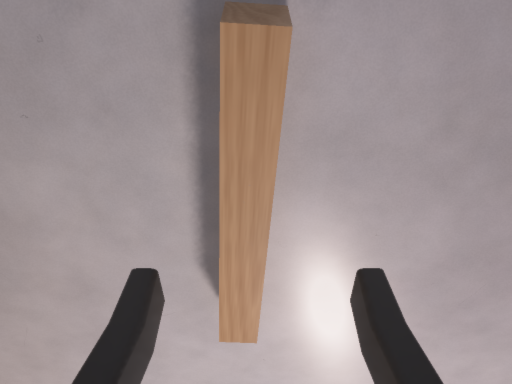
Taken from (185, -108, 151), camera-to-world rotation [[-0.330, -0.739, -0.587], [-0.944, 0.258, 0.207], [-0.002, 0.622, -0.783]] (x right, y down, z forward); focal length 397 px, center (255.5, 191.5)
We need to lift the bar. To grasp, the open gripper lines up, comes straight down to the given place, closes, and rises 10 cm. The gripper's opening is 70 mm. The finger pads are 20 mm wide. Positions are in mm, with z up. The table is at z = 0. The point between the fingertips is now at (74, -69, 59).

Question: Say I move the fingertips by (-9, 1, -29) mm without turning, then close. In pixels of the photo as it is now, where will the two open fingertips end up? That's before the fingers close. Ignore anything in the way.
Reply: (181, 246) and (342, 245)

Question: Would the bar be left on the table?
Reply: Yes
